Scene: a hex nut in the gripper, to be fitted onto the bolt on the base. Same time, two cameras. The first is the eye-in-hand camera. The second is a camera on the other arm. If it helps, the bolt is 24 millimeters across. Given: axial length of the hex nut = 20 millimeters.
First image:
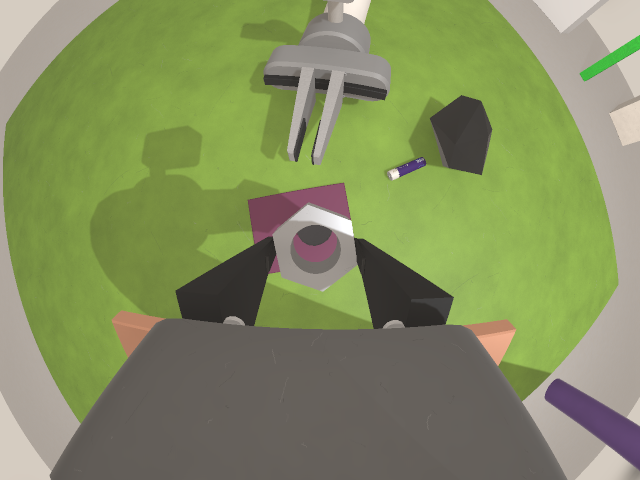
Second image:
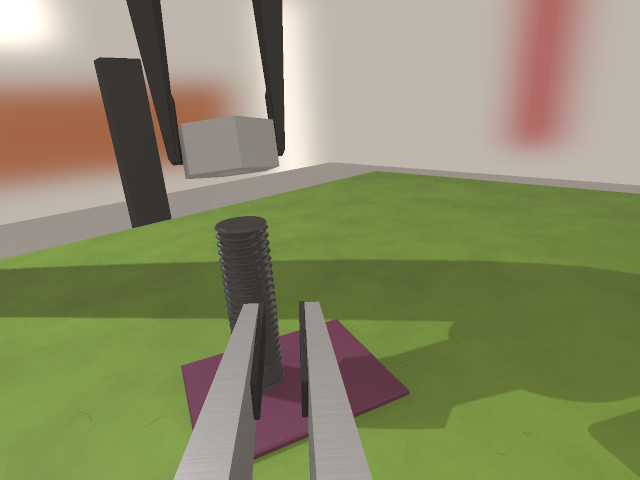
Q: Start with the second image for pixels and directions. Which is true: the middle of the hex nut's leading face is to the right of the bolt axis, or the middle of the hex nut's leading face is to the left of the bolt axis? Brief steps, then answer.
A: Lower end at (231, 172), bolt at (240, 222)
Gap along the axis ≈ 21.2 mm
Pushed straight on, it lands at (237, 217)
Its miss has a component of 2.2 px left
Scale that way ≈ 2.22 px/mm
Offset = 2.2 / 2.22 = 1.0 mm
Answer: Left

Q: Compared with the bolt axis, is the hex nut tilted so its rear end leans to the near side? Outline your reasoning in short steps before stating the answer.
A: If it were straight, the hex nut would be seen about 82° from end-on
It's seen about 94° from end-on
Its rear end leans 94 - 82 = 12° to the far side, so its lower end points to the near side
Answer: No

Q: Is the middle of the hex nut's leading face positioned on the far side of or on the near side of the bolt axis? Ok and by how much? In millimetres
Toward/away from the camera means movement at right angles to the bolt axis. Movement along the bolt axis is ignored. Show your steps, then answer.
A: Lower end at (231, 172), bolt at (240, 222)
Gap along the axis ≈ 21.2 mm
Pushed straight on, it lands at (237, 217)
Its miss has a component of 4.9 px to the far side
Scale that way ≈ 0.56 px/mm
Offset = 4.9 / 0.56 = 8.8 mm
Answer: 8.8 mm to the far side
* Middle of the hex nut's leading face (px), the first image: (315, 241)
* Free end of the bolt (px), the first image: (314, 227)
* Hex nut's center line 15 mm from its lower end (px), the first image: (315, 247)
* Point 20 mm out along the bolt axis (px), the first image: (313, 225)
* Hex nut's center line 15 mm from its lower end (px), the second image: (226, 139)
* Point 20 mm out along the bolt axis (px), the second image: (234, 178)
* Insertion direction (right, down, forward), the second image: [0.06, 0.94, 0.32]
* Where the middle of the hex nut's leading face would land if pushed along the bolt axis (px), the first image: (315, 241)
